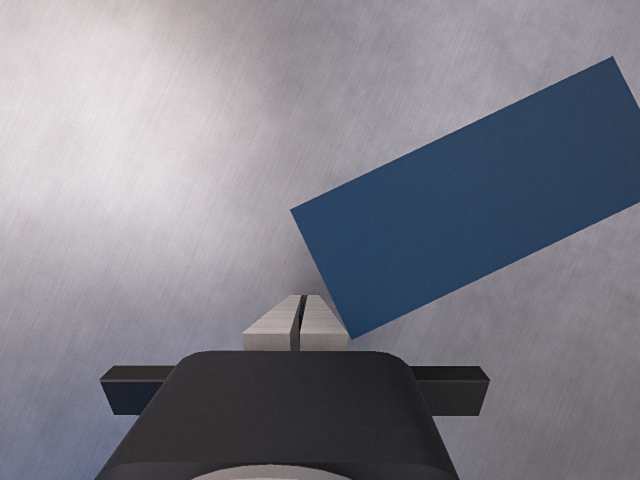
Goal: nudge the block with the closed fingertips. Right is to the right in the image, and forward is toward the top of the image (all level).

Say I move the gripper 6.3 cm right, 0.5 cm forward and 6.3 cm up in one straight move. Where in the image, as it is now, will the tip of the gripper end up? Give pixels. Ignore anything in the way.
[554, 360]

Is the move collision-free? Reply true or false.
false
